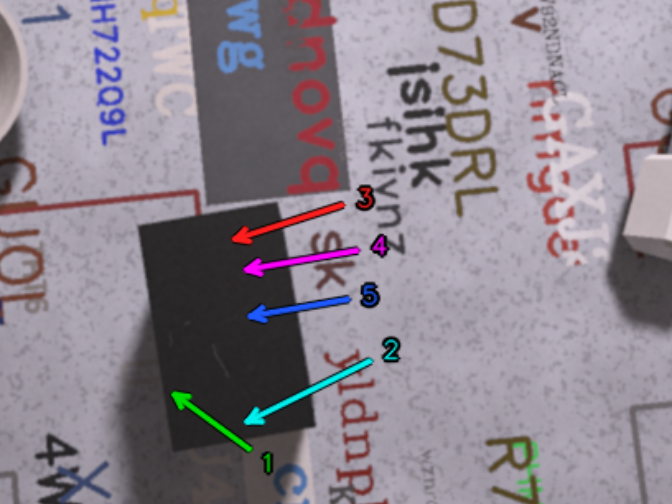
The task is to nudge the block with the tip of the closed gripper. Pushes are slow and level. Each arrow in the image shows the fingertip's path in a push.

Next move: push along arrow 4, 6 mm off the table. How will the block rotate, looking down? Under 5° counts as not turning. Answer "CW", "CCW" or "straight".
CCW
